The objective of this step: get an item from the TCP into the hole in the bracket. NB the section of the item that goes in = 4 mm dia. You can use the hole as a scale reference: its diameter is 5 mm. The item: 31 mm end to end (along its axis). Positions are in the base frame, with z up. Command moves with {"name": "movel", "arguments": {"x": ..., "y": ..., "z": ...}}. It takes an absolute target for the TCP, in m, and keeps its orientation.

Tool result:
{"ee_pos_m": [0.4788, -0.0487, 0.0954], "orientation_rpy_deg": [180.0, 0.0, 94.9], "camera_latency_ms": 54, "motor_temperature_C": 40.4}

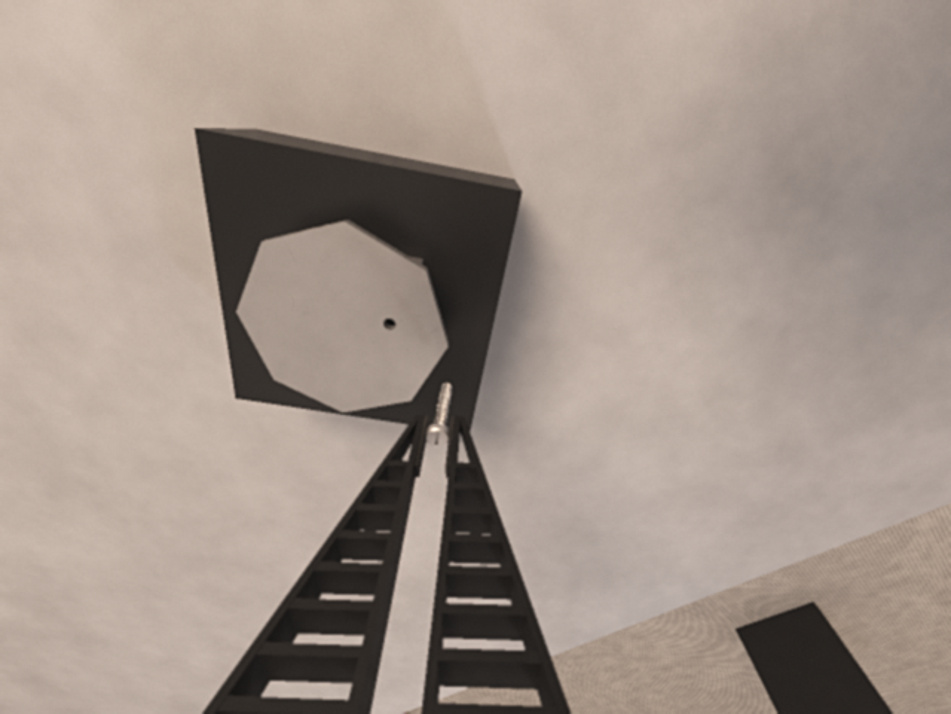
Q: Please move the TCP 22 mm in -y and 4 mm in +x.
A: {"name": "movel", "arguments": {"x": 0.4828, "y": -0.0707, "z": 0.0954}}
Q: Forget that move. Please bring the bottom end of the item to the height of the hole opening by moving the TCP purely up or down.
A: {"name": "movel", "arguments": {"x": 0.4788, "y": -0.0487, "z": 0.0853}}
